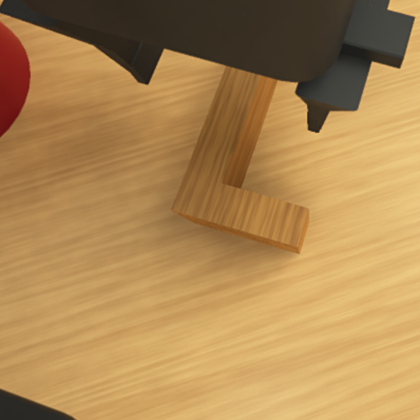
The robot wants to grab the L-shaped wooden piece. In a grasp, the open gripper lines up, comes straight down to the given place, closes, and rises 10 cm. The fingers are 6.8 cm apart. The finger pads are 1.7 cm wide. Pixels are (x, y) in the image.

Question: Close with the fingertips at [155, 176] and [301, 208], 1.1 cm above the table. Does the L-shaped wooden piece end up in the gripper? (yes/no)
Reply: no
